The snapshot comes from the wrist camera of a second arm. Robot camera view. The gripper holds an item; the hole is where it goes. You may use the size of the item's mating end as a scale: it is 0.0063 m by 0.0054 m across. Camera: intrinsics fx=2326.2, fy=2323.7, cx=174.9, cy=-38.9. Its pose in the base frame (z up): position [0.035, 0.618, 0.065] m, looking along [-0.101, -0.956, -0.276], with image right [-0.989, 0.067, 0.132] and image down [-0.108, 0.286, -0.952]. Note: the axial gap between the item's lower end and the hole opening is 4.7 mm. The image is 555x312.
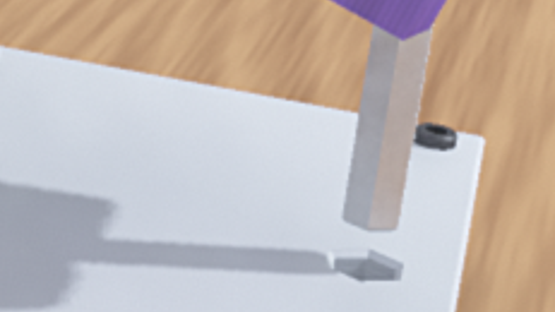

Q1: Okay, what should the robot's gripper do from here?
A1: It's lined up and straight, so guide it straight in.
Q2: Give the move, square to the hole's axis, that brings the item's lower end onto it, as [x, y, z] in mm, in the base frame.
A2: [-0.2, -0.2, 0.0]
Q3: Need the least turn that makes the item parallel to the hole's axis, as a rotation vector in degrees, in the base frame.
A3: [0, 0, 0]
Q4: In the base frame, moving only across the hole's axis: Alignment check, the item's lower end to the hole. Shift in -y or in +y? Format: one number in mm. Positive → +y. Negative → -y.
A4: 0
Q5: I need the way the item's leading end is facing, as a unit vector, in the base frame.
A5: [0.00, 0.00, -1.00]
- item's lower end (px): [370, 221]
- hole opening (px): [364, 264]
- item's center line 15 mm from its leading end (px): [394, 76]
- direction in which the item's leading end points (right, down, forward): [-0.13, 0.95, 0.28]
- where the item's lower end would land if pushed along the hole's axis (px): [363, 265]
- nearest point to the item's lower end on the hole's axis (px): [371, 220]
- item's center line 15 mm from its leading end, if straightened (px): [395, 76]
